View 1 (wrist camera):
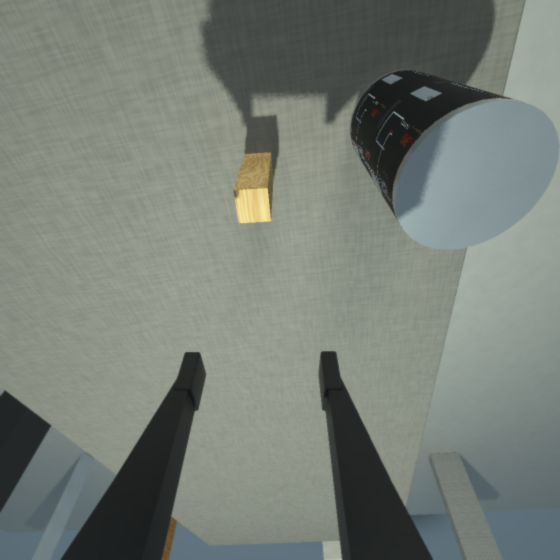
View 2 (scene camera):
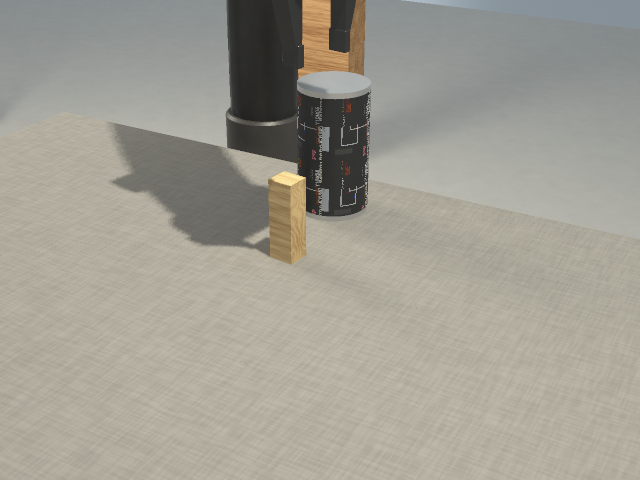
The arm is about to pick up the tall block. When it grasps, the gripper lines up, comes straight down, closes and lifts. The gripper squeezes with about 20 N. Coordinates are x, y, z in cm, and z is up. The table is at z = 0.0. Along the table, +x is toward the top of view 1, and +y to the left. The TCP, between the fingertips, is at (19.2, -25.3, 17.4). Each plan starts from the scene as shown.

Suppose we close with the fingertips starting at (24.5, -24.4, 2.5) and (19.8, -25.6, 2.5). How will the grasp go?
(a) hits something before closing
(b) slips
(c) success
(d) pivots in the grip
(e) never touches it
c

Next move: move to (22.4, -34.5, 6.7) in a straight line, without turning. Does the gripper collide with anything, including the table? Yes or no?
Yes

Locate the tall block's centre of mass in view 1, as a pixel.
(256, 184)

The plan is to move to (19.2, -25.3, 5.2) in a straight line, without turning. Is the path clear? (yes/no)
yes

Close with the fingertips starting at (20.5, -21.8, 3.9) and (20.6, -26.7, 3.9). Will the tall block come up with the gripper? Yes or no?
Yes

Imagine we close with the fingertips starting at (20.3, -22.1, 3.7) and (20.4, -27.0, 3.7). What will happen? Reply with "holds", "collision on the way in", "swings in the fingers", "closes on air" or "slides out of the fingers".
holds

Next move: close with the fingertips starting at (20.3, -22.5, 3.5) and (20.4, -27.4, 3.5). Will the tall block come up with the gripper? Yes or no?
Yes

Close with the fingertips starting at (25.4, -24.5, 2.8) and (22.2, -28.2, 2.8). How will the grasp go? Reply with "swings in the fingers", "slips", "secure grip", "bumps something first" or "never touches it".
never touches it

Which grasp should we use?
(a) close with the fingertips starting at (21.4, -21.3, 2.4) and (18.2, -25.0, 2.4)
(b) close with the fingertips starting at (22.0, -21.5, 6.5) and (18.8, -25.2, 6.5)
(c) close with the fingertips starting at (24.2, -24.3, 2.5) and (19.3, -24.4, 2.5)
(c)

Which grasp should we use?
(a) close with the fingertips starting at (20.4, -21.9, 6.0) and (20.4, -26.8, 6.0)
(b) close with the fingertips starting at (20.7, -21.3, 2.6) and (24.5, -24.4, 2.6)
(a)
